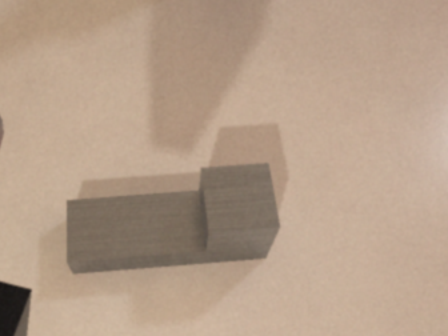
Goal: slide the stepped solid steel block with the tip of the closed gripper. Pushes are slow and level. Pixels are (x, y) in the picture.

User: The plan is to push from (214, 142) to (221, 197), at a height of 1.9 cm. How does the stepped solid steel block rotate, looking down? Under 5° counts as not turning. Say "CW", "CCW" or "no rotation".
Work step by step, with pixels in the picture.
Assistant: In the picture, it goes mostly down.
The center of mass is at (186, 223). Projected to the push's height, it's at (187, 219).
The push's line passes right of the center of mass.
Pushing down, right of the center of mass, turns it clockwise.
Answer: CW
